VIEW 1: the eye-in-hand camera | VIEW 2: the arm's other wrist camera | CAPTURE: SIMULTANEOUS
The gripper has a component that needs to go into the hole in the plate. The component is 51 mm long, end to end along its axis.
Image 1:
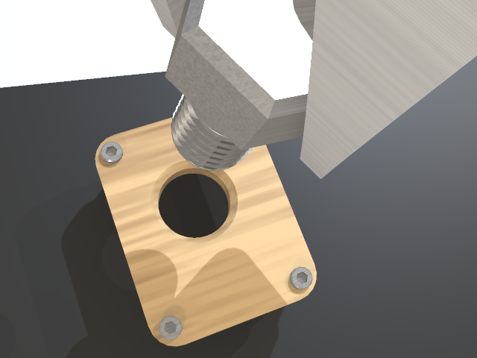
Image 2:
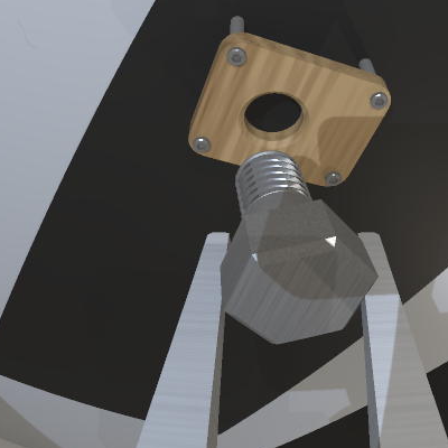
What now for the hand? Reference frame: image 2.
Swing the component's tail end 7° to the left and 8° further from the camera, pivoting on its tip. Move the component 0.0033 m to the right and 0.0063 m further from the camera. Then guide it straight in.
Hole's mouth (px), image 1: (194, 200)
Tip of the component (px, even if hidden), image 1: (210, 133)
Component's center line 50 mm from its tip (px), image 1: (288, 17)
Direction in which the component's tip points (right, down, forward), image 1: [-0.29, 0.30, 0.91]
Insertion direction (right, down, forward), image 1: [-0.11, 0.29, 0.95]
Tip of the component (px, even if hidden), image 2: (268, 176)
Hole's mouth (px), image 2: (274, 121)
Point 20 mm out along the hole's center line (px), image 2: (277, 157)
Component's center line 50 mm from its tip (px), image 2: (302, 297)
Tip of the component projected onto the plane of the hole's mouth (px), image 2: (263, 107)
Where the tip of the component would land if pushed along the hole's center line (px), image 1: (202, 178)
